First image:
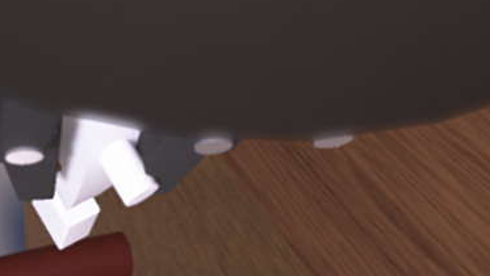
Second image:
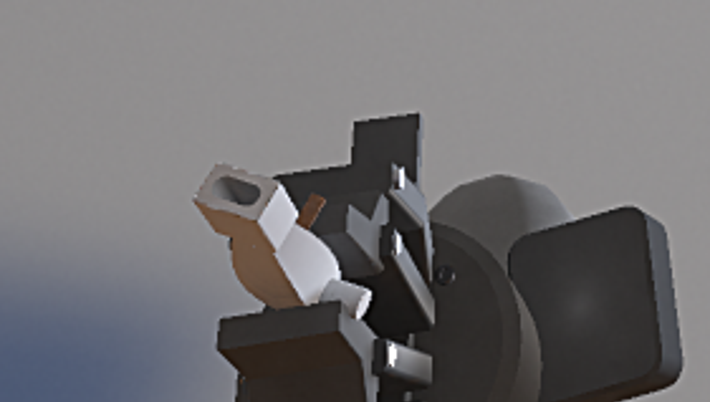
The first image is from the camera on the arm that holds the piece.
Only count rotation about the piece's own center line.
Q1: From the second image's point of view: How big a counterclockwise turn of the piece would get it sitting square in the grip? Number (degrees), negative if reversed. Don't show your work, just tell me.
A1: 26
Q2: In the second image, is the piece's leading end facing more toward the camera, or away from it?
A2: Toward
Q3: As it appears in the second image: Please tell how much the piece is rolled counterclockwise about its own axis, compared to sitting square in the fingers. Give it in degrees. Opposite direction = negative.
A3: -26
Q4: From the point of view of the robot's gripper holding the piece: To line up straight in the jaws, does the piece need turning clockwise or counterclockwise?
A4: Clockwise
